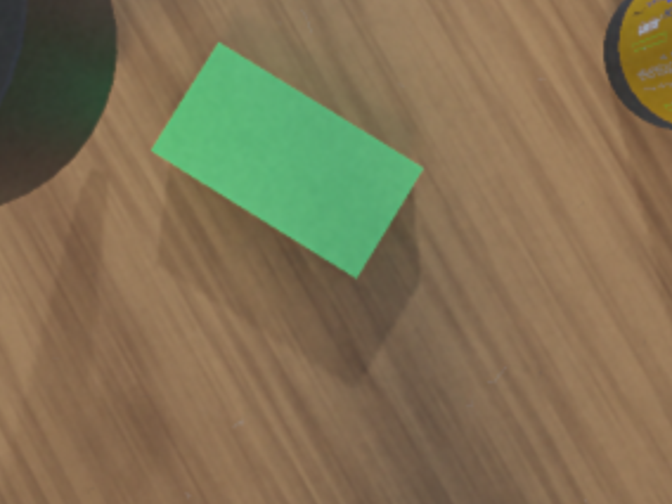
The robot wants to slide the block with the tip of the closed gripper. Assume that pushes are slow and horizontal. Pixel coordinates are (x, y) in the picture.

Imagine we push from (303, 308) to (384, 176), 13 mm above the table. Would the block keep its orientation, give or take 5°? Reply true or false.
false
